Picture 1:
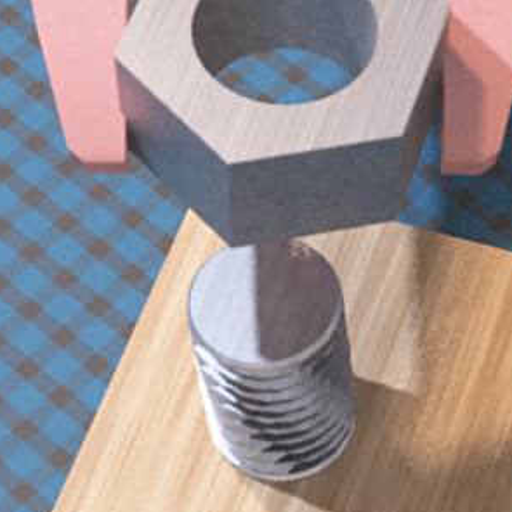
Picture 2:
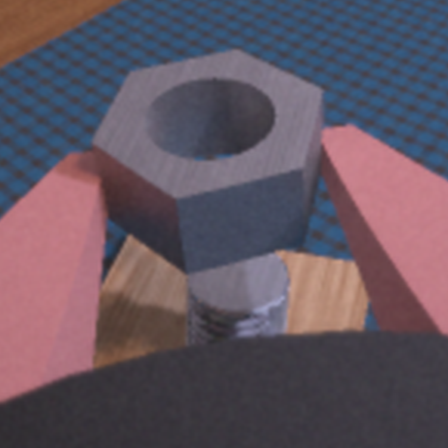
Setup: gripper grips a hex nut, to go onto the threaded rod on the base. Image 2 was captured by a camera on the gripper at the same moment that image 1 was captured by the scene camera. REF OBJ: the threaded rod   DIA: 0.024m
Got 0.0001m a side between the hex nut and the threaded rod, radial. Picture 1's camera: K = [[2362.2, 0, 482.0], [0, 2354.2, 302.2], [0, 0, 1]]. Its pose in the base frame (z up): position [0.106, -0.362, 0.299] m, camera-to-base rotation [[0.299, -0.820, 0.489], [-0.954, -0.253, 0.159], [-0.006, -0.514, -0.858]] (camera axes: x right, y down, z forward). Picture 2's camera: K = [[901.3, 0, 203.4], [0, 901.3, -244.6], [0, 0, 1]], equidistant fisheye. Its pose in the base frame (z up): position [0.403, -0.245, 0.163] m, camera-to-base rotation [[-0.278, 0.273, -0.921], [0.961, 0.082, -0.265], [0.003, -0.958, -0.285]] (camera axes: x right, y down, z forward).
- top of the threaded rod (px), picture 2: (238, 275)
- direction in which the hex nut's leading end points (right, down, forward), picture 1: [-0.07, 0.51, 0.86]
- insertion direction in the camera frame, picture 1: [0.01, 0.51, 0.86]
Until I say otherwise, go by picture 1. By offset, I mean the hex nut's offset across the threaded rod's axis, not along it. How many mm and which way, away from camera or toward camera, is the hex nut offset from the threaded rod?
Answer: 7 mm away from the camera.
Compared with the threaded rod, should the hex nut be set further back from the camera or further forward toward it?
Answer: Further forward
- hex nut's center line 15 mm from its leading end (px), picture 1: (285, 54)
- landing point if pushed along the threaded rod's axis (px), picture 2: (215, 301)
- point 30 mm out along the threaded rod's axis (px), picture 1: (245, 186)
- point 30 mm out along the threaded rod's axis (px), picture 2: (242, 183)
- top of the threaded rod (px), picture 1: (263, 299)
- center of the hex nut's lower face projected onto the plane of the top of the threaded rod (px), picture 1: (303, 254)
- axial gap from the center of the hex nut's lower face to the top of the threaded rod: 35 mm
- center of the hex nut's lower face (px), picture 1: (285, 120)
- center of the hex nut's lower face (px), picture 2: (217, 194)
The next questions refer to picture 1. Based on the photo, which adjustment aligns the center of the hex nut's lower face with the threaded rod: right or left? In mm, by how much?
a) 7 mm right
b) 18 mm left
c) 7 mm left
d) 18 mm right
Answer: c
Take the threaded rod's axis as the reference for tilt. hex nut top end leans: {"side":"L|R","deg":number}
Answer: {"side":"R","deg":4}
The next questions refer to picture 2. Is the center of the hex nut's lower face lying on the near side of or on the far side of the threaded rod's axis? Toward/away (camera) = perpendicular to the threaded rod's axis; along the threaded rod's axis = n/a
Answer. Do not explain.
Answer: near side
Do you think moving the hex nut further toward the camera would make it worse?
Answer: Yes
